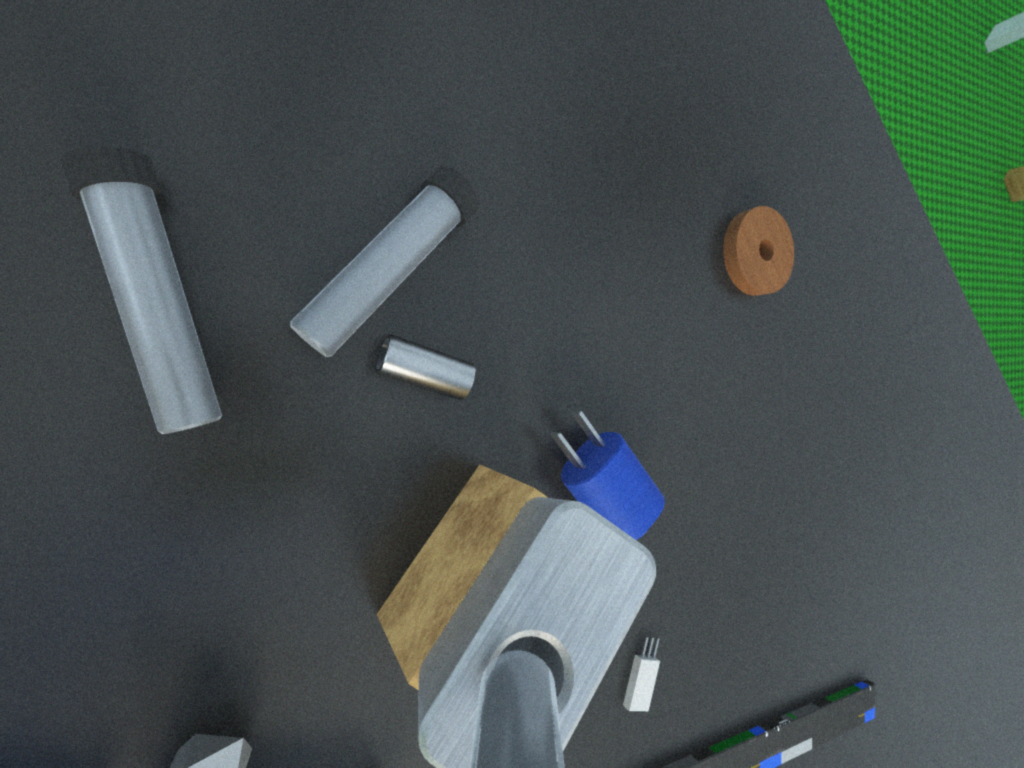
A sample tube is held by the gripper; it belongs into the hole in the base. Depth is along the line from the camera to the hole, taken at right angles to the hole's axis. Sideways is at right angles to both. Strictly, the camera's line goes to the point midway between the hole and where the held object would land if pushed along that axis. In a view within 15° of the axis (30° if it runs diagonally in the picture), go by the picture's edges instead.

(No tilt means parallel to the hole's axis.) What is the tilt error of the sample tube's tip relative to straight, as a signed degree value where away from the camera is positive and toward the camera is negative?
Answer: -4°
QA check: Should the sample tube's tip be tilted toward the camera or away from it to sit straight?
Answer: The tip should be tilted 4° away from the camera.
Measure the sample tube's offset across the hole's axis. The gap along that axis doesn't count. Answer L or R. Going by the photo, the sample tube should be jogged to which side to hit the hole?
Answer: R
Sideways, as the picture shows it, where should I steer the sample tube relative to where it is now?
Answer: Further right
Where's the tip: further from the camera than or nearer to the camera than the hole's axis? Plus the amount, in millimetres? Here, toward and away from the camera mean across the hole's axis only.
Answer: 2 mm nearer
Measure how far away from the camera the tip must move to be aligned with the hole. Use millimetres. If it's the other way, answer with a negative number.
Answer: 2
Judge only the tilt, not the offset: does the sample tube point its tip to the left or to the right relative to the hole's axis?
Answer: right
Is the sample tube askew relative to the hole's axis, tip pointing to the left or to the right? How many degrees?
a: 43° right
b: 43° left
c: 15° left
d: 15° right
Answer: d
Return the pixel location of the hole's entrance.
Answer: (530, 678)
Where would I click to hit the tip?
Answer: (517, 685)
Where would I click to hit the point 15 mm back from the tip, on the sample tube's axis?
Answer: (517, 733)
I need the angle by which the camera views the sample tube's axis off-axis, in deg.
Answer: 30
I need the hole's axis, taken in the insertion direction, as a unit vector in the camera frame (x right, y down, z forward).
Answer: [-0.18, 0.19, 0.97]
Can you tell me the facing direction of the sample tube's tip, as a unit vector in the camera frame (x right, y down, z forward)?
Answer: [0.02, 0.01, 1.00]
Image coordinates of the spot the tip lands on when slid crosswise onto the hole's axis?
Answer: (533, 684)
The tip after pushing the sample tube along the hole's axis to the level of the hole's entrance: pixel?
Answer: (514, 679)
